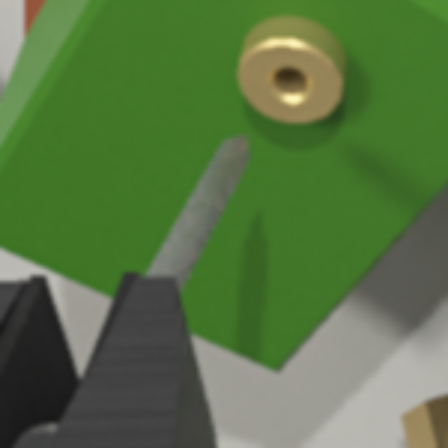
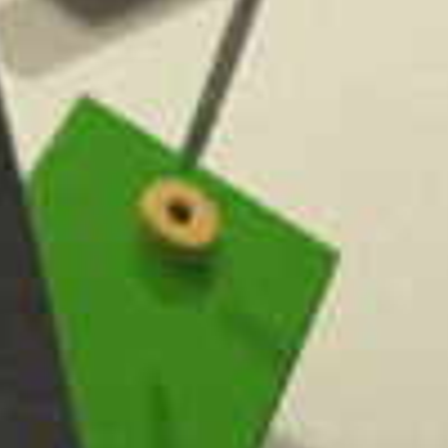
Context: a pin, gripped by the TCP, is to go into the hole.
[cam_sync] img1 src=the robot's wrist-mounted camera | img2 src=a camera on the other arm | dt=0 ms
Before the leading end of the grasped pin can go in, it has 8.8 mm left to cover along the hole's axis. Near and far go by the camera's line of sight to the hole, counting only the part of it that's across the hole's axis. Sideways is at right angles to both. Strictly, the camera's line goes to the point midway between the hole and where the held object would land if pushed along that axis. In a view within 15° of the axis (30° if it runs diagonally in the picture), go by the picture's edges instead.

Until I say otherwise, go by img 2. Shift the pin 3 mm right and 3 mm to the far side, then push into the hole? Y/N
No. Swing the pin's rear end 13° right and 14° to the near side, pivoting on its tip. Then make that move, and guide it straight in.
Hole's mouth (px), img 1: [289, 84]
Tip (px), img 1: [244, 136]
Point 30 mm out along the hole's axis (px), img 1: [254, 265]
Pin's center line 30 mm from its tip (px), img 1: [181, 250]
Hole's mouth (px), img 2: [182, 211]
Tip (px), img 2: [182, 178]
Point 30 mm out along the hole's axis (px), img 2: [271, 86]
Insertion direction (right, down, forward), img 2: [-0.37, 0.64, 0.68]
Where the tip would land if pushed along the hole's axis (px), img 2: [158, 212]
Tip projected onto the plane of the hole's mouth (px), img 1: [254, 87]

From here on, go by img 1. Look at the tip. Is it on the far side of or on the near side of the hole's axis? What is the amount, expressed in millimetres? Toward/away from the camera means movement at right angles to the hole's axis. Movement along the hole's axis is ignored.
Far side, 2 mm

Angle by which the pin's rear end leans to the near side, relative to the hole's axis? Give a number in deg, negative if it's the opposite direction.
17

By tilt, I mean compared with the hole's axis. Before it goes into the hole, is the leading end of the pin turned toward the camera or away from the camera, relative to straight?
away
